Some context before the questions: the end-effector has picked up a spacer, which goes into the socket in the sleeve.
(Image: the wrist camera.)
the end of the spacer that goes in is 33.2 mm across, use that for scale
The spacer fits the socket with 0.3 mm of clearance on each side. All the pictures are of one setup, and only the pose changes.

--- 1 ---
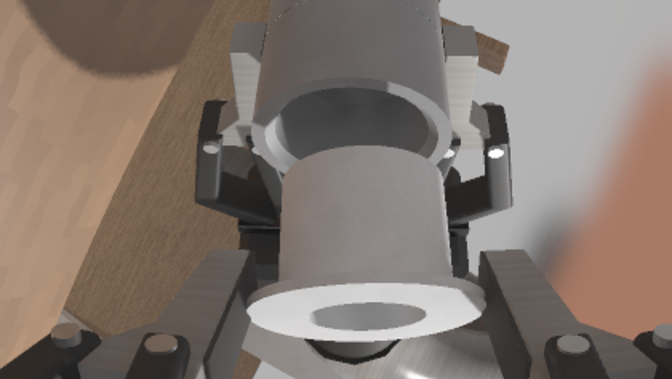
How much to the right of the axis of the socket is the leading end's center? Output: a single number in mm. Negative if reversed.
2.5
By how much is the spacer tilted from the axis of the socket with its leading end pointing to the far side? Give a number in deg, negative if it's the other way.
-2
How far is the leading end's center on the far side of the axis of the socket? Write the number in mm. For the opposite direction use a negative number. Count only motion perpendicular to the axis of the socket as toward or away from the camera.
0.0
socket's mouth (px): [351, 141]
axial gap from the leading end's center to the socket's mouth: 11.1 mm

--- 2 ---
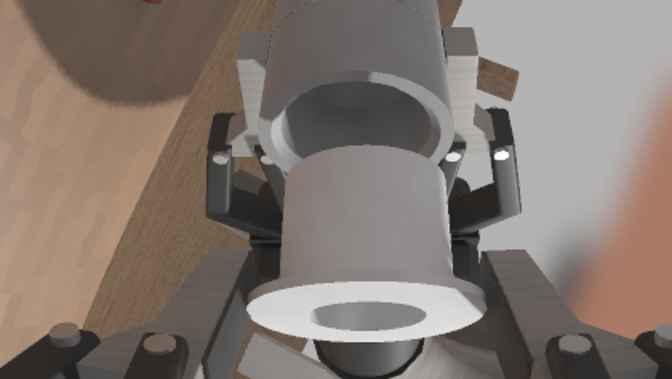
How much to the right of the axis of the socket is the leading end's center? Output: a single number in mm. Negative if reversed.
2.0
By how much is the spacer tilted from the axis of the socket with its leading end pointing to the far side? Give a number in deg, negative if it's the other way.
-5
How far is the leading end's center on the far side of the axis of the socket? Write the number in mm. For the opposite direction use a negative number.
-0.8
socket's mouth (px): [355, 138]
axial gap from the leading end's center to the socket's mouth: 13.2 mm

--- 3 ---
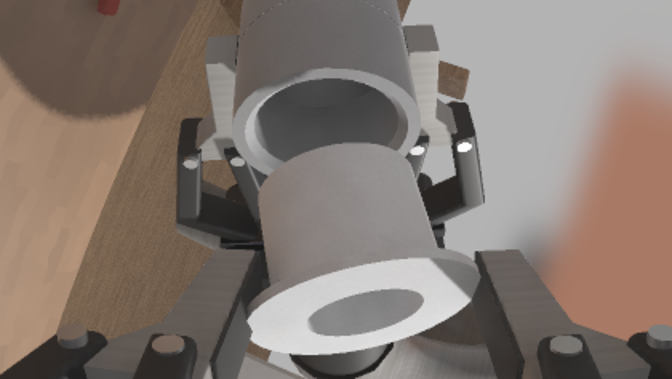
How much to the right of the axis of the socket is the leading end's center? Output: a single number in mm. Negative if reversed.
1.2
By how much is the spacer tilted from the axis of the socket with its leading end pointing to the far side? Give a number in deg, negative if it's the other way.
0
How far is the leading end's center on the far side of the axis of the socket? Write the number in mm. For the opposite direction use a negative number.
-2.1
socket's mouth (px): [327, 134]
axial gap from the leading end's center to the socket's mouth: 17.1 mm
